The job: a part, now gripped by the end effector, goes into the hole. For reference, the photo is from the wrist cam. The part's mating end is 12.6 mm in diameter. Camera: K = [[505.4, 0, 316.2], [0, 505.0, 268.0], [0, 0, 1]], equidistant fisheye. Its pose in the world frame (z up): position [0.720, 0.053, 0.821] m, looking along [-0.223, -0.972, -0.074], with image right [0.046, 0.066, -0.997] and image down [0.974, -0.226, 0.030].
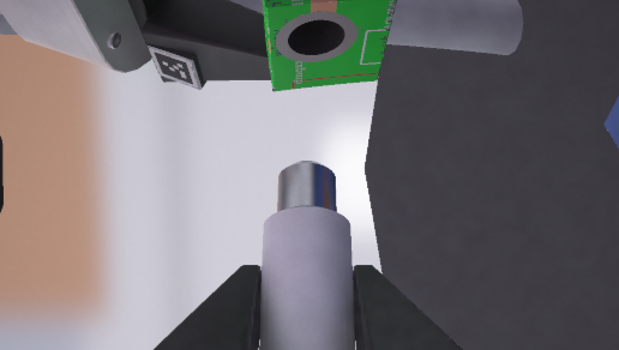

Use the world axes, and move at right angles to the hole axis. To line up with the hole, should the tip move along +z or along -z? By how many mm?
-z, 5.6 mm

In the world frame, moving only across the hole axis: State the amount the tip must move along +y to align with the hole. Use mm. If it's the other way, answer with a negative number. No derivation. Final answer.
11.1

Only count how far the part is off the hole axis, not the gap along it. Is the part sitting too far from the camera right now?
Yes

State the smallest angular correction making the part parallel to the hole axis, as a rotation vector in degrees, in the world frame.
[-1, 9, -10]

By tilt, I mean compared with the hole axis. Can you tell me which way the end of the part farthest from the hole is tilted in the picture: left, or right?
Left

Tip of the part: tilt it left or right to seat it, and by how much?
Left by 7°

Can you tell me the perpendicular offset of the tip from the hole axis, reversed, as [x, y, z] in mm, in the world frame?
[-0.6, 11.1, -5.6]

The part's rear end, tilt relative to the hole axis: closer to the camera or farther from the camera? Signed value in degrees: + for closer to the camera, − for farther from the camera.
11

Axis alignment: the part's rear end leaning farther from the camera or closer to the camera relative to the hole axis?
closer

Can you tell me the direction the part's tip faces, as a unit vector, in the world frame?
[-0.98, -0.17, -0.05]
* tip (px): (307, 171)
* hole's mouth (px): (316, 38)
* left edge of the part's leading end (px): (287, 173)
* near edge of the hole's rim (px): (314, 20)
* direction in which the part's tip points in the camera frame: [-0.01, -0.92, 0.39]
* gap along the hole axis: 28.2 mm
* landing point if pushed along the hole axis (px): (290, 68)
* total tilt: 13°
